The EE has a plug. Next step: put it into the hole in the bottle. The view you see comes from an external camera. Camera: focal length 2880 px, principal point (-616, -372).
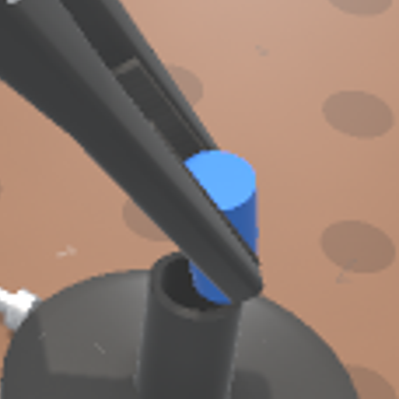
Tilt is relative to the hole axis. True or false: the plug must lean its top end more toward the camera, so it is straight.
False
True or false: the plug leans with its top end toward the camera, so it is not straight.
True
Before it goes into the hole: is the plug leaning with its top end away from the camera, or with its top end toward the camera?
toward
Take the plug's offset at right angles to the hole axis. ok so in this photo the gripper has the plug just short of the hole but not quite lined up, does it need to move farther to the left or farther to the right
farther to the left
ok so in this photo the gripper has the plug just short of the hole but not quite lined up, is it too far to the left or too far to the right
too far to the right
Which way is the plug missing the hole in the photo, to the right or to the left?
It's missing it to the right.
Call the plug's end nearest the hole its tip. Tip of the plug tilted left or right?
Right
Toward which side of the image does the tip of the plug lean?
Right
